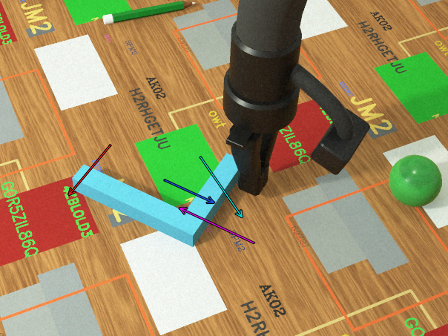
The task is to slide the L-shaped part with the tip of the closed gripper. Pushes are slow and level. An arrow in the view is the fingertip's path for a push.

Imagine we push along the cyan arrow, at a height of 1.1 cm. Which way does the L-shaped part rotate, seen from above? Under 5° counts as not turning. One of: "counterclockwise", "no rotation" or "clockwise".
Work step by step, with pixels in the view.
The push goes from (200, 157) to (241, 216).
In the view, it goes mostly down.
The center of mass is at (167, 199).
The push's line passes right of the center of mass.
Pushing down, right of the center of mass, turns it clockwise.
Answer: clockwise
